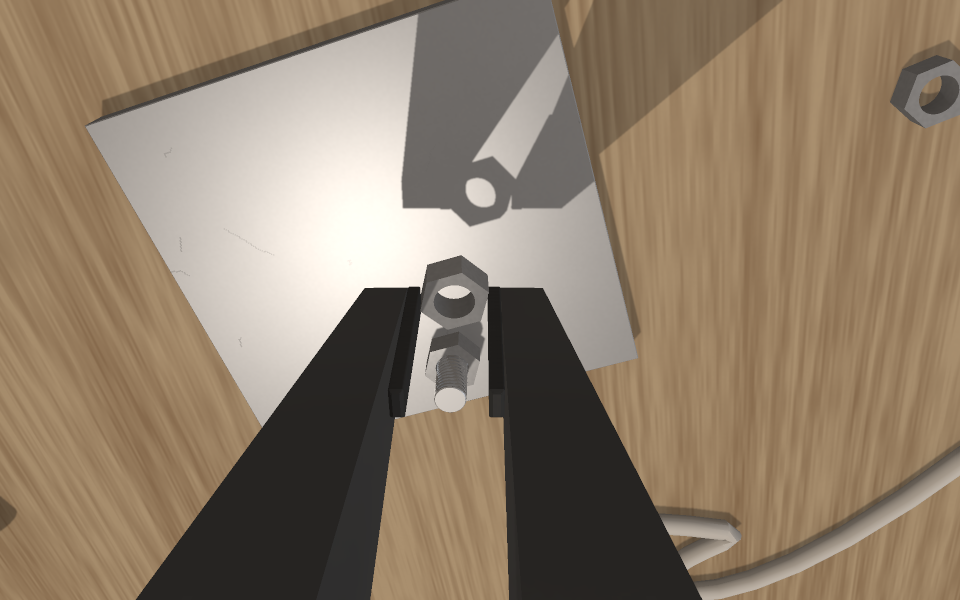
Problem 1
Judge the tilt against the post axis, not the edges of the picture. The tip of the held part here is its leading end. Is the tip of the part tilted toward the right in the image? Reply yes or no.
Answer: no
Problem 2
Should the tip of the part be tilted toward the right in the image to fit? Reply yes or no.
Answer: yes
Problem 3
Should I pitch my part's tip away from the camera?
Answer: Yes.
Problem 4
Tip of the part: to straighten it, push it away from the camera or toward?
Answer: Away
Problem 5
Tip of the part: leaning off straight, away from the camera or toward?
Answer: Toward
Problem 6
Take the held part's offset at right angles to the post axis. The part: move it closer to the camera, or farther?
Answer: Farther
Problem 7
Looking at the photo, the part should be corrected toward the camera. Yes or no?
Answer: No
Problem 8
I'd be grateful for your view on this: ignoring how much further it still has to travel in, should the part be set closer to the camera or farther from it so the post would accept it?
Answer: farther
